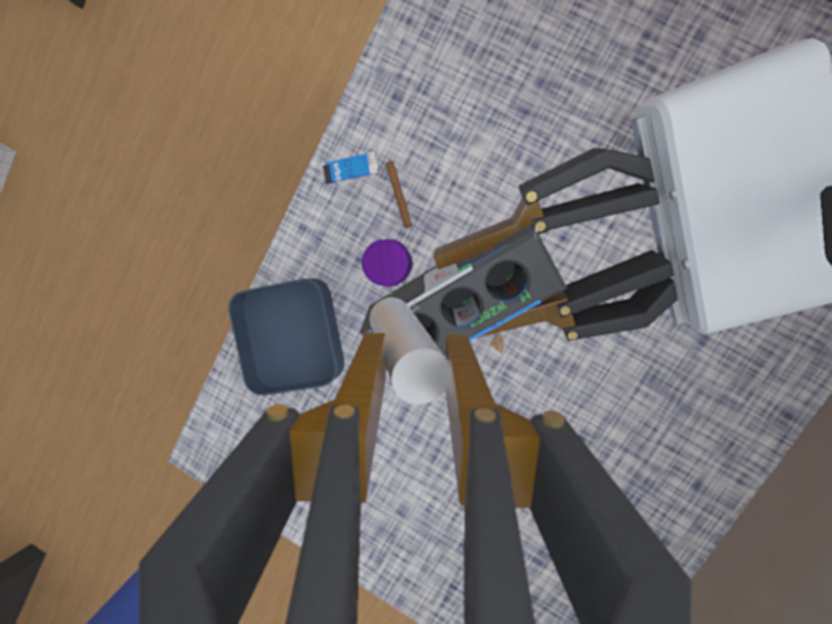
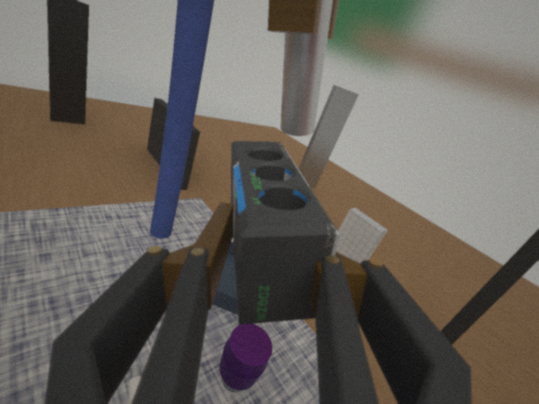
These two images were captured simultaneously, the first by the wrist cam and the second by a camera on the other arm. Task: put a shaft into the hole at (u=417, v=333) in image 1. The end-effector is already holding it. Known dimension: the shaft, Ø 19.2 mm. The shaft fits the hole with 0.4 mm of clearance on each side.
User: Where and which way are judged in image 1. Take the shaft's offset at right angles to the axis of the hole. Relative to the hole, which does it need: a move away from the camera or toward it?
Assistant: away
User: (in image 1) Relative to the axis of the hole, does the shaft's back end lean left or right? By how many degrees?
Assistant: right, 13 degrees
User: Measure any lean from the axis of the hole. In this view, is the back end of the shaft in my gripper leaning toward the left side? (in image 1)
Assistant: No
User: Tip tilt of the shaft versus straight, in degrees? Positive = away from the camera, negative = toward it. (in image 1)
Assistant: +3°
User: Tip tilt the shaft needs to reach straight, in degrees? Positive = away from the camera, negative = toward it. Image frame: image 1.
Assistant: -3°
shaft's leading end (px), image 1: (390,317)
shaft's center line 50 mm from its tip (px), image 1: (413,361)
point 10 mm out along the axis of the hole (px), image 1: (417,341)
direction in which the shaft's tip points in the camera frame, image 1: [-0.20, -0.27, 0.94]
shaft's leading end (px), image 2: (297,128)
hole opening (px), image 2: (265,153)
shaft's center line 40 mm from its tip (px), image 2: (304,48)
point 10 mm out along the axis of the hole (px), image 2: (266,136)
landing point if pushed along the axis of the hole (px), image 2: (294,151)
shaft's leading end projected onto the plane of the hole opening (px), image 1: (392,308)
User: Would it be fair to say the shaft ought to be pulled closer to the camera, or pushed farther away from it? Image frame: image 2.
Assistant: pulled
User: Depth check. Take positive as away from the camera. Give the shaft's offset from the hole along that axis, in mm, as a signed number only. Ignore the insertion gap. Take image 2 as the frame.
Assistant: +7.3
